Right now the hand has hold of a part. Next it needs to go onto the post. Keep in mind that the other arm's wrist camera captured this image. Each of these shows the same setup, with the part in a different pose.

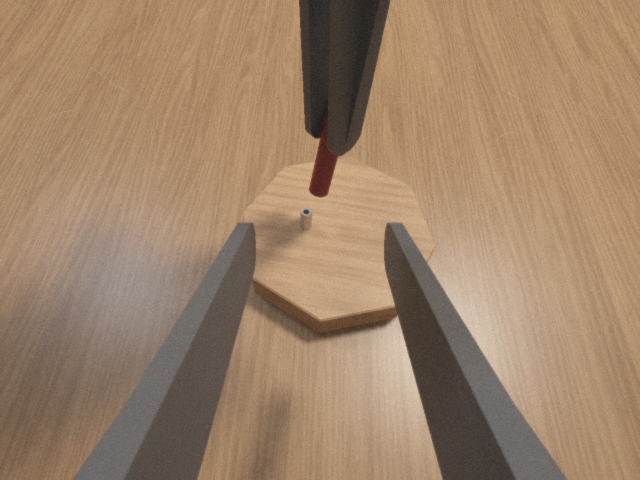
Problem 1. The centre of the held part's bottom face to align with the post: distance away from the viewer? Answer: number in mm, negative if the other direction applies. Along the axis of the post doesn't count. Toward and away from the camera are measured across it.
-6
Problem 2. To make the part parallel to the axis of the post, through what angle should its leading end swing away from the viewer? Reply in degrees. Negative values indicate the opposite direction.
10
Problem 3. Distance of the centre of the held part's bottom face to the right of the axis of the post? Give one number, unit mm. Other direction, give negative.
6
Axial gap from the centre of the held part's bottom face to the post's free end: 11 mm

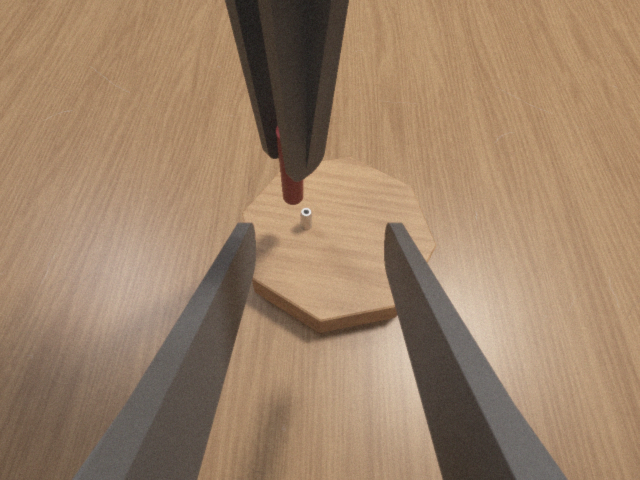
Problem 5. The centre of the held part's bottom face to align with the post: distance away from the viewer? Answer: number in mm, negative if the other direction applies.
2
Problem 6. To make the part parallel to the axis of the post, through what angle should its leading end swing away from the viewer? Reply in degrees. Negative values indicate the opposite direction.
-10
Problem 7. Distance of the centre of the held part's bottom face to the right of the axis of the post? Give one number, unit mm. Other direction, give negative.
-7
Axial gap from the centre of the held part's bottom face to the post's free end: 16 mm
